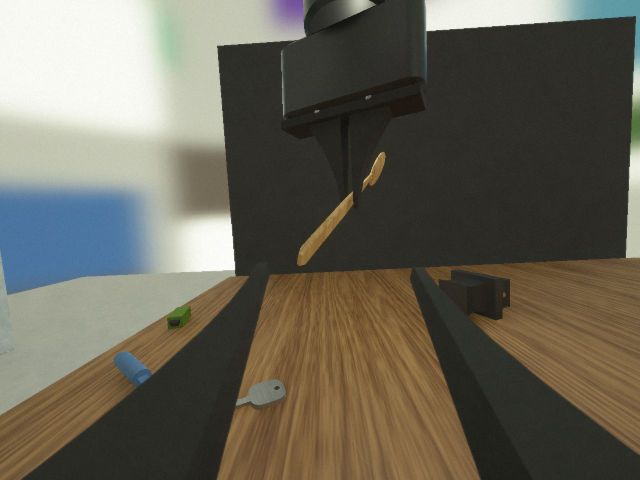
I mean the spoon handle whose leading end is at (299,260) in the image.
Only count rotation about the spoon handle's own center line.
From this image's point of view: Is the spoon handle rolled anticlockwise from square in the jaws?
No

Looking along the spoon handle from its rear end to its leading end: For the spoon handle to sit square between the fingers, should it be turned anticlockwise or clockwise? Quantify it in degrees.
Clockwise, 24°

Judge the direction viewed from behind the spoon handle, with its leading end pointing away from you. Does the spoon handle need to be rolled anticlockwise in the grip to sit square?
No
